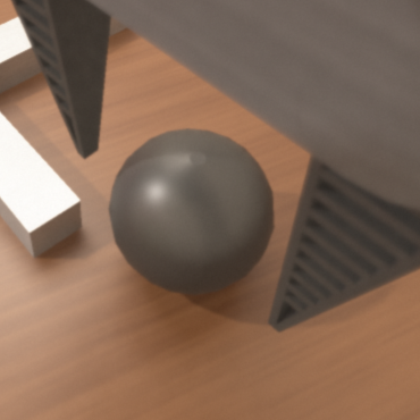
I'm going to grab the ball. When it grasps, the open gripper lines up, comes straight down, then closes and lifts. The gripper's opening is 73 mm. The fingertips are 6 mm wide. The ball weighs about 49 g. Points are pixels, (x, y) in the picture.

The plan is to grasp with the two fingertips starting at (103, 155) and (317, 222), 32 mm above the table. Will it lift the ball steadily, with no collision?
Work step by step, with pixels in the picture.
Way in: clear.
The fingers overlap it by 21 mm from their tips.
Width at the pads: 51 mm
Once gripped, the pads press on it about 15° from head-on.
Weight: about 49 g
Center of mass: (190, 210), 6 mm horizontally from the middle of where it's gripped
The pads can hold that.
Answer: Yes.
